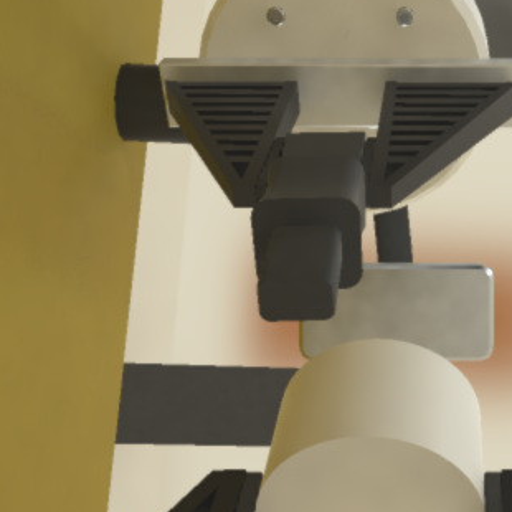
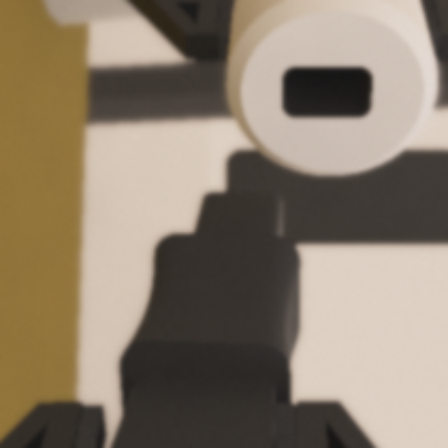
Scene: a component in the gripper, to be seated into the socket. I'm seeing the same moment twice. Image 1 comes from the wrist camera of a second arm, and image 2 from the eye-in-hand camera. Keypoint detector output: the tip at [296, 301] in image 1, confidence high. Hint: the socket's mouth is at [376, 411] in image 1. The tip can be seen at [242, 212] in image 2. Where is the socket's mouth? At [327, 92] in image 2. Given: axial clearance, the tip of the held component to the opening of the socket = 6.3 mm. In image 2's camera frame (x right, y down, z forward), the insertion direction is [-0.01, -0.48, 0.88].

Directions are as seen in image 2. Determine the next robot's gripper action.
Swing the component's tail end 3° right and 5° farther from the camera, pivoting on its tip. Shift the component 12.6 mm right and 17.2 mm closer to the camera. Then slide it straight in.
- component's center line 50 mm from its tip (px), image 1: [319, 189]
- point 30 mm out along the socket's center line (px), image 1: [387, 307]
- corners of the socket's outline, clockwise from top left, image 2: [282, 67], [372, 67], [370, 117], [282, 117]
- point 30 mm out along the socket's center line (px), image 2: [335, 208]
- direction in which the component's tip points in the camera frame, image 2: [0.05, -0.40, 0.92]
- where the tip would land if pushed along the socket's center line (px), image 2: [244, 189]
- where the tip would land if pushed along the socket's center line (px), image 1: [289, 324]
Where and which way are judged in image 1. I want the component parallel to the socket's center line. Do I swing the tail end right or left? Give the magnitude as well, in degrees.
right, 2°
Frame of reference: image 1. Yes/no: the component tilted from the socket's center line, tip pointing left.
no
